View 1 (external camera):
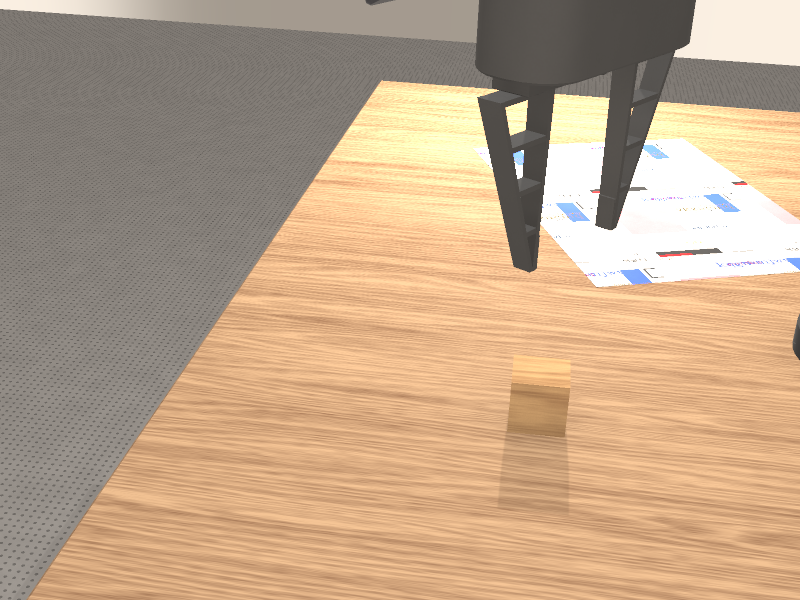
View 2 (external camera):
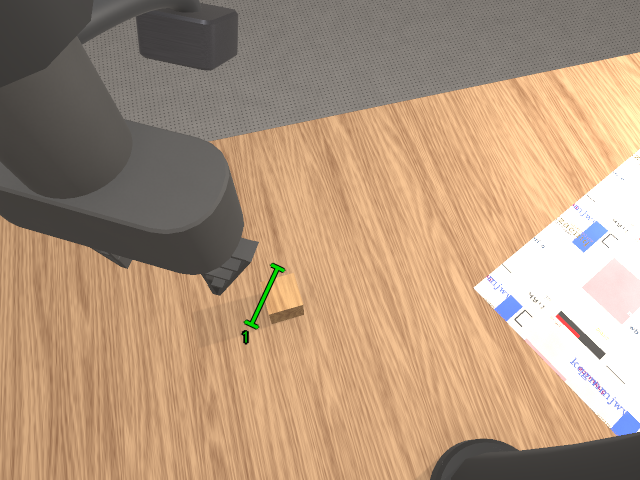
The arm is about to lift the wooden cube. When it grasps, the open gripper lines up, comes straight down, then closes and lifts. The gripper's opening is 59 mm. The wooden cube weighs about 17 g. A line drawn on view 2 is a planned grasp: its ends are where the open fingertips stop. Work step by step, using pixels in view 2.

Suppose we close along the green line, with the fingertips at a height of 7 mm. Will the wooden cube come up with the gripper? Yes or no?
Open fingertips: [251, 324] and [277, 267]
Way in: clear.
The fingers overlap it by 23 mm from their tips.
They meet a corner or a slope.
That's too steep for friction to hold.
Answer: No
